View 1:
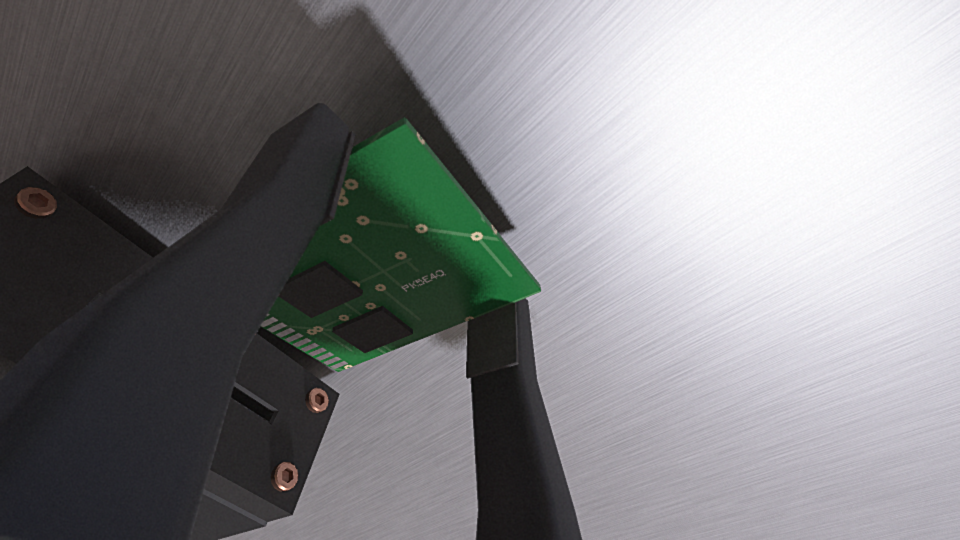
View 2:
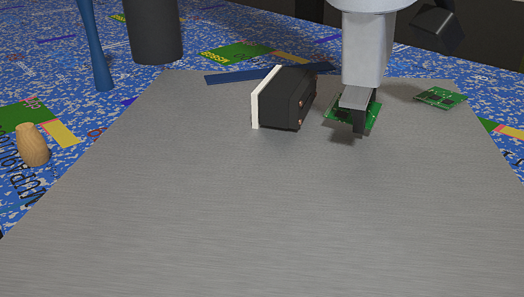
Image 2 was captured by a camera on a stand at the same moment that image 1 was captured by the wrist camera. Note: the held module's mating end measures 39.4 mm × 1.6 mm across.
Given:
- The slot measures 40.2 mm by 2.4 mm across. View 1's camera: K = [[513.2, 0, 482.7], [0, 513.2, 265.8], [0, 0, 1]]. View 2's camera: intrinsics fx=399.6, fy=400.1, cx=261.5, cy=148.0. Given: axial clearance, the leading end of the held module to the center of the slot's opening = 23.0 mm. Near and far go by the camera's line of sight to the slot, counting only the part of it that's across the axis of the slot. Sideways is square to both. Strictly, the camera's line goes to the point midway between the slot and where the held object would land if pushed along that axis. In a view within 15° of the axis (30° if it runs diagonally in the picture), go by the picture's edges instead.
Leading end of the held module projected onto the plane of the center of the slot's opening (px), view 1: (192, 364)
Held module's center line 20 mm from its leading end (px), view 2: (350, 109)
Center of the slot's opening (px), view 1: (192, 363)
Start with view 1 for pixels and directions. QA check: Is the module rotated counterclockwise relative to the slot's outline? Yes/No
Yes
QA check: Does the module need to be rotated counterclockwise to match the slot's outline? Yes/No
No
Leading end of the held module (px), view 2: (330, 103)
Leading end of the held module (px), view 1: (261, 323)
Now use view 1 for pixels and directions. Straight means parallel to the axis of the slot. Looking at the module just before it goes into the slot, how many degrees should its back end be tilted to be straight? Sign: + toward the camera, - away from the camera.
+8°
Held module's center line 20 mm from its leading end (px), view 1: (349, 282)
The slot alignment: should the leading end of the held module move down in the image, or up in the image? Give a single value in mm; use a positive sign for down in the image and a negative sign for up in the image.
0
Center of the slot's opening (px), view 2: (306, 101)
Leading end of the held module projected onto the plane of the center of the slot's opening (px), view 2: (306, 101)
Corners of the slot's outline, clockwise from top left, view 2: (311, 91), (311, 94), (301, 110), (301, 108)
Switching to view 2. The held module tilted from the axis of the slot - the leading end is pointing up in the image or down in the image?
Up
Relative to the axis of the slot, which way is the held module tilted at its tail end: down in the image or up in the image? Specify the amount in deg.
8° down
